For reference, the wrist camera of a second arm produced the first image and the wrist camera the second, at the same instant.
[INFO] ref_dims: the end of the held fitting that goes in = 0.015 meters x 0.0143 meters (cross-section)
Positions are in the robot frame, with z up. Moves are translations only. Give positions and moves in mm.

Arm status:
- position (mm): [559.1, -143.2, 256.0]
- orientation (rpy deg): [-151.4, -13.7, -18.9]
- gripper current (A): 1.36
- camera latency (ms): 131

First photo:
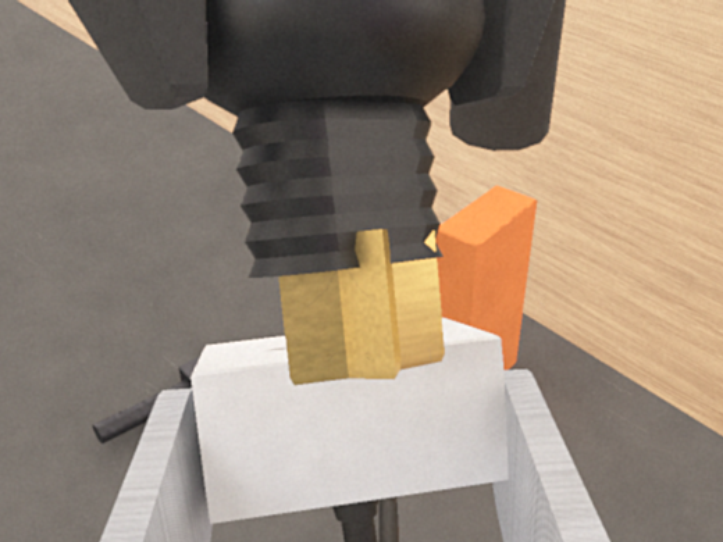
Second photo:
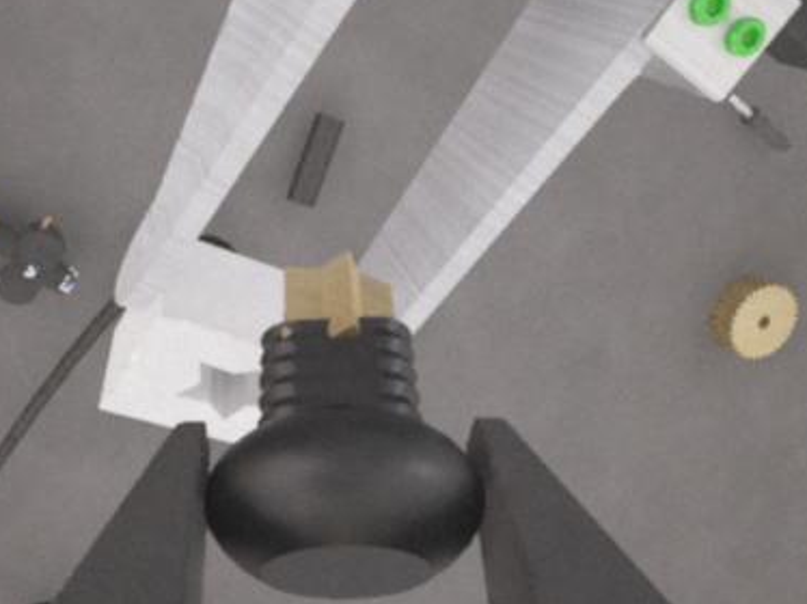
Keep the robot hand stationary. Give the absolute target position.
[559.1, -143.2, 256.0]
